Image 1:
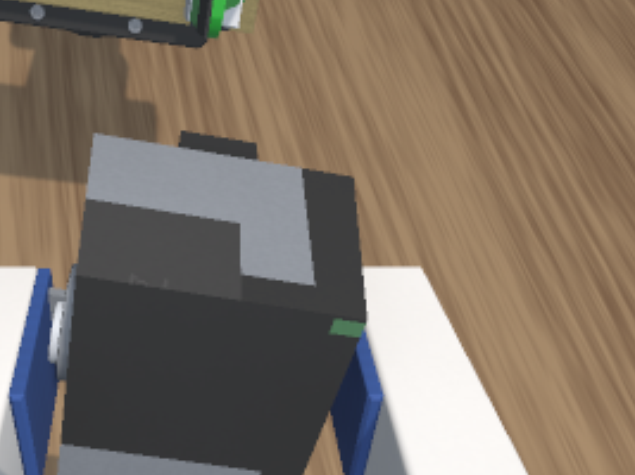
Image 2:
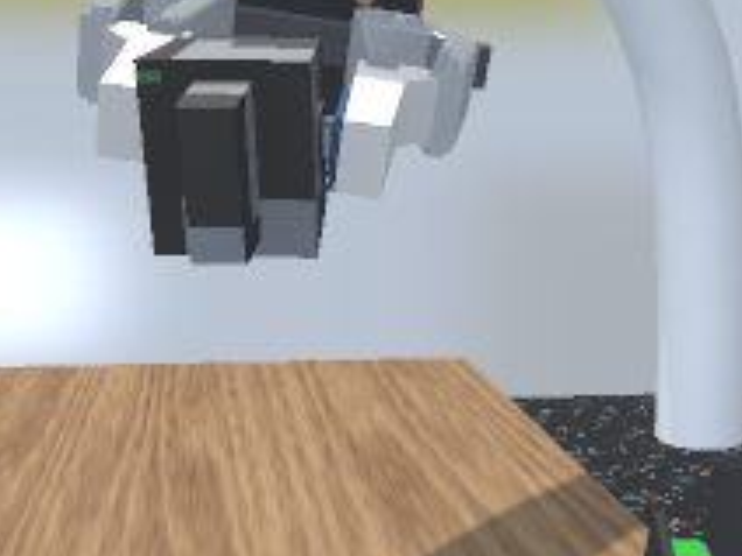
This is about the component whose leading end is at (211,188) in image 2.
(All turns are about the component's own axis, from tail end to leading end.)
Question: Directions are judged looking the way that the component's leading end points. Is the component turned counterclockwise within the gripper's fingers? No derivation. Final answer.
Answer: no
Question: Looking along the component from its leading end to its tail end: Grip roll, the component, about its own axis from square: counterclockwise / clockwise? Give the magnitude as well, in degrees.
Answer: counterclockwise, 9°
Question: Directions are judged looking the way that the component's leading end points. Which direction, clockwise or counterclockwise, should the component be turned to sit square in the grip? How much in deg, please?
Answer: counterclockwise, 9°
